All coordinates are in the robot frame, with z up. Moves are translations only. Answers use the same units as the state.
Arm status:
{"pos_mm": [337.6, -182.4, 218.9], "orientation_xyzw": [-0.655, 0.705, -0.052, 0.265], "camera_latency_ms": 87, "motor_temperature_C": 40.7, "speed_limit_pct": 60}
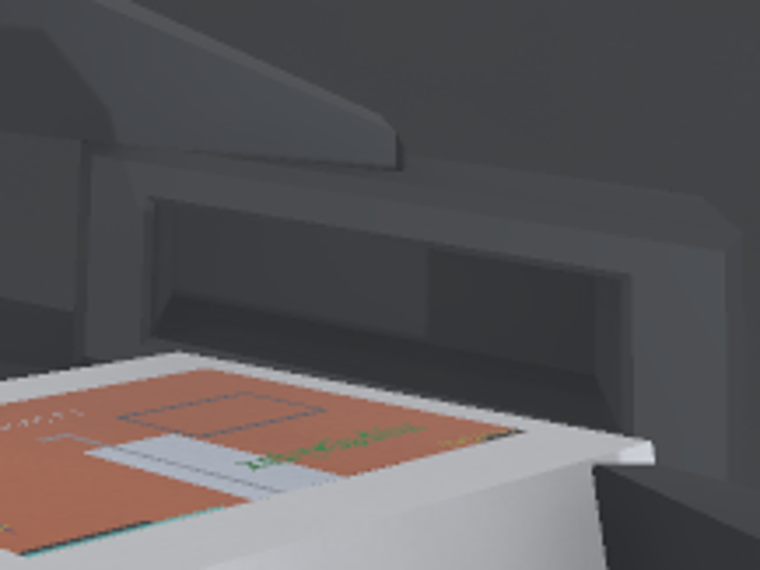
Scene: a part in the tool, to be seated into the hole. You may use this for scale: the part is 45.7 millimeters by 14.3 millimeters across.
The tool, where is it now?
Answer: [337.6, -182.4, 218.9]
